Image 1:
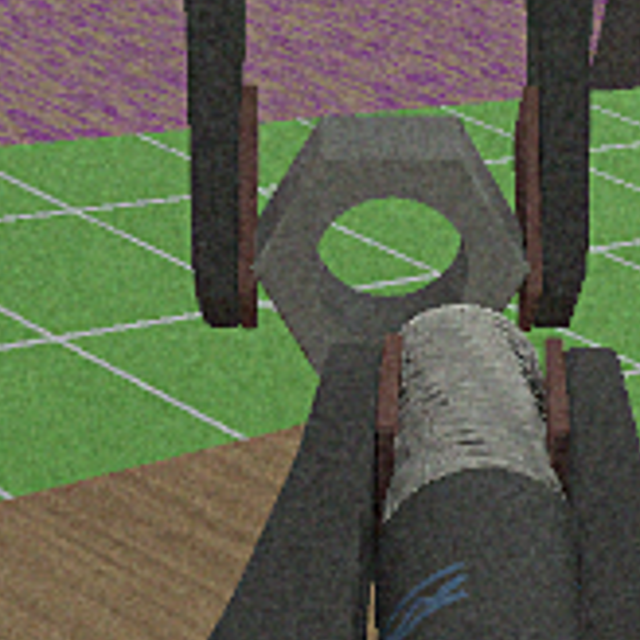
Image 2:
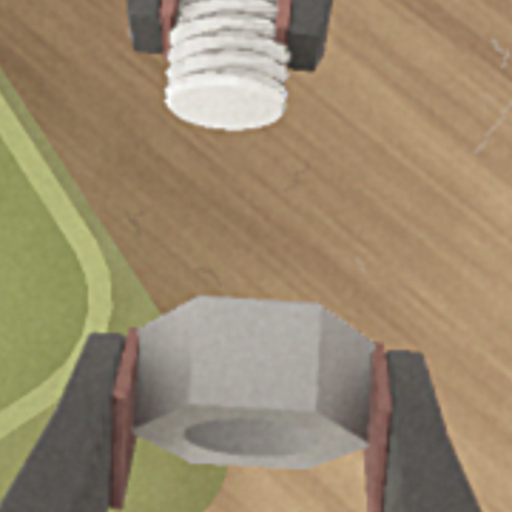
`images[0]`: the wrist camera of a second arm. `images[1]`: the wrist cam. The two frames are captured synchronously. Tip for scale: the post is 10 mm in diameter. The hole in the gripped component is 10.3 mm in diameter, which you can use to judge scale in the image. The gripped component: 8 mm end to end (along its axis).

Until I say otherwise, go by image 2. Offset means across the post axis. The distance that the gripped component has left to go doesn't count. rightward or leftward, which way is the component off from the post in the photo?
rightward
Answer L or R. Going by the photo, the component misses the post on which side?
R
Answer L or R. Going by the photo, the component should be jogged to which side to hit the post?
L
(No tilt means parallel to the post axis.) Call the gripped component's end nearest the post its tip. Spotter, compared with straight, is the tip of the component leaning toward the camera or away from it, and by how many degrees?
Away from the camera, 3°
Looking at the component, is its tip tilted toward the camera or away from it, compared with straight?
away
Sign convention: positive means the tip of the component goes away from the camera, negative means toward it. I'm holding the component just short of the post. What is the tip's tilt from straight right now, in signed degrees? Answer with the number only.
3
